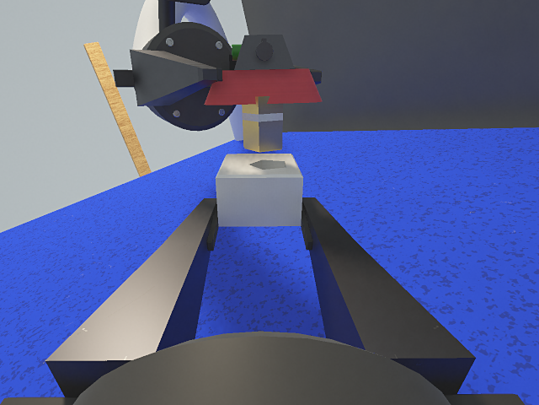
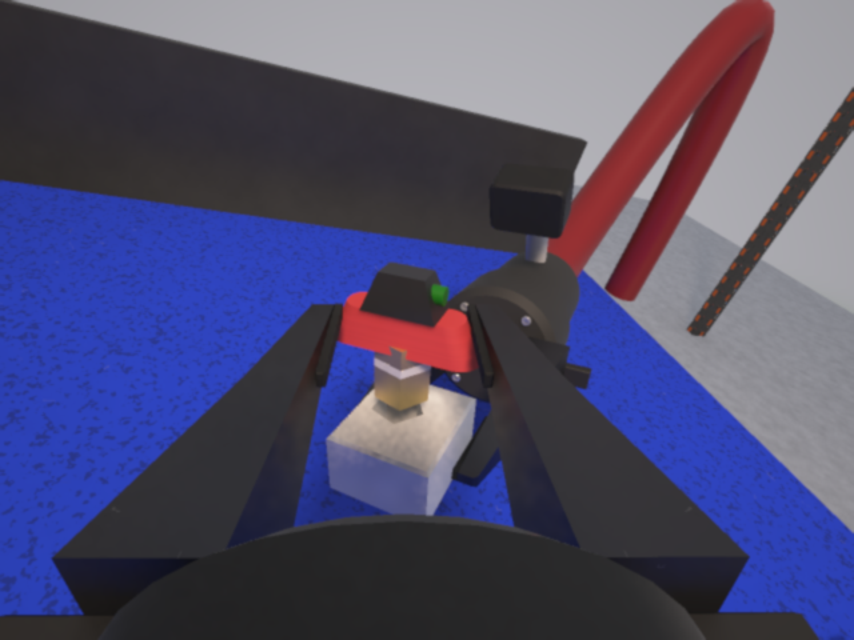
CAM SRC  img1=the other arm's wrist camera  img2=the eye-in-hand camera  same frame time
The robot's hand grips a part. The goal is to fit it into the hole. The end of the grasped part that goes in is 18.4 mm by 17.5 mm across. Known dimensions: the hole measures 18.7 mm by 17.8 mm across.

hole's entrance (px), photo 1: (268, 164)
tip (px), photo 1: (264, 147)
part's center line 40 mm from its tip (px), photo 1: (262, 52)
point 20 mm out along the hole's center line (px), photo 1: (269, 120)
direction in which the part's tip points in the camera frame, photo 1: [0.02, 0.92, 0.39]
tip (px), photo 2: (401, 394)
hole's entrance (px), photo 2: (398, 406)
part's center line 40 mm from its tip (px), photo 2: (406, 288)
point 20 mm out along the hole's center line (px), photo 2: (399, 359)
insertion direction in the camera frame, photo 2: [-0.02, 0.87, 0.49]
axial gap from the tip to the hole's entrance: 7 mm
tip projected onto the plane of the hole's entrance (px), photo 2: (401, 410)
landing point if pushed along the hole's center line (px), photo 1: (264, 163)
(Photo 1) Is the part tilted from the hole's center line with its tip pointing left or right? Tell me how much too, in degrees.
right, 1 deg
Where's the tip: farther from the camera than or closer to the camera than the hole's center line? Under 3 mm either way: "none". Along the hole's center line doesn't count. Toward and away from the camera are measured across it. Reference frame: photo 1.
none
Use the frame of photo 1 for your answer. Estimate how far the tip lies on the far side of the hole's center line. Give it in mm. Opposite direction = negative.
2
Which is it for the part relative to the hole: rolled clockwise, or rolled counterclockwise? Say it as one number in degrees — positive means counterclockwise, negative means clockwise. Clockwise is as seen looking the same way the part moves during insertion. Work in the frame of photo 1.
4
